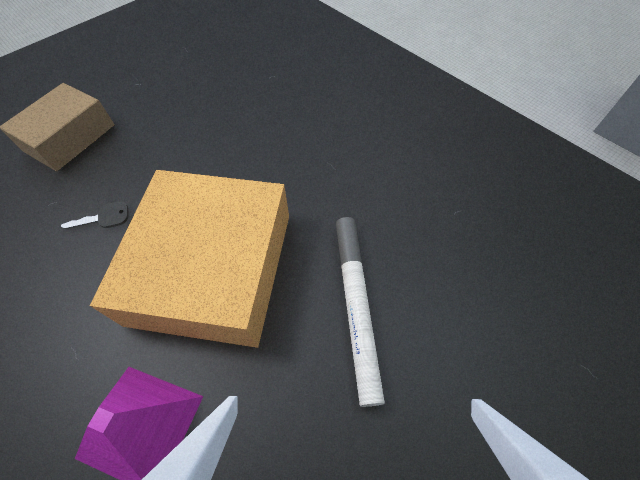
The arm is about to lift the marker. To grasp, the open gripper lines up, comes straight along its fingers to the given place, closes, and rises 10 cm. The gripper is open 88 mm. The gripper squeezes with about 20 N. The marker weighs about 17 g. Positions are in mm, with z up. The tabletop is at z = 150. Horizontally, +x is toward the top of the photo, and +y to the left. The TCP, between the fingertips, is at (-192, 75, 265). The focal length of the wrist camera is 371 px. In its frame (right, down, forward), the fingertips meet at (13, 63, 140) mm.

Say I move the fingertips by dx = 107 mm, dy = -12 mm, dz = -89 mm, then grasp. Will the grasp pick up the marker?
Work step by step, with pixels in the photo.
Open fingertips: (294, 260) and (416, 260)
Their height above the table: 27 mm
Way in: clear.
Between the pads: nothing. They close 10 mm short of it.
Answer: No

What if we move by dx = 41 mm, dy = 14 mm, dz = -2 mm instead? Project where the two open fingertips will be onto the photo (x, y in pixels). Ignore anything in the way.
(217, 303) and (418, 305)

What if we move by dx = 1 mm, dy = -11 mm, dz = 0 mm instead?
(265, 401) and (499, 404)

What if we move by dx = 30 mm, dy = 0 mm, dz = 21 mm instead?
(234, 309) and (473, 311)

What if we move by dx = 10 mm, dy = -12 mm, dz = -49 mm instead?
(283, 395) and (459, 397)

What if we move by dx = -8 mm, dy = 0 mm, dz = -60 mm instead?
(260, 435) and (434, 437)

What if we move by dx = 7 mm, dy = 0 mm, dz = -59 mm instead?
(262, 403) and (430, 405)

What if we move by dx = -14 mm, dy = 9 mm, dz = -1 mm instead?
(208, 447) and (451, 450)

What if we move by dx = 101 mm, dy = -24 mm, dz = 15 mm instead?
(304, 172) and (489, 172)
